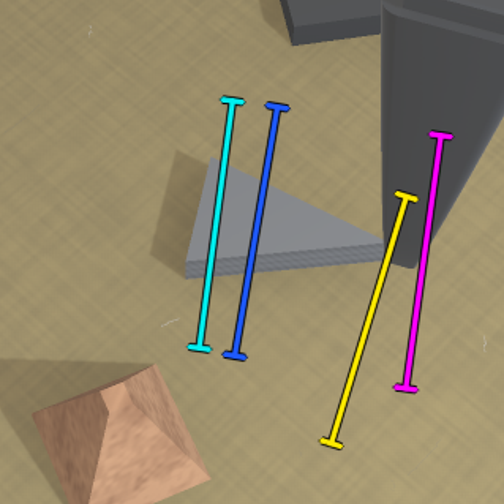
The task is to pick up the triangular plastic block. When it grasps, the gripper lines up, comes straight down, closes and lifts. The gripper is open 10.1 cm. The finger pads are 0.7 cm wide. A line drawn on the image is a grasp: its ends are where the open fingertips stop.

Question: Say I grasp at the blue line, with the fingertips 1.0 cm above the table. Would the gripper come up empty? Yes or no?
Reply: No
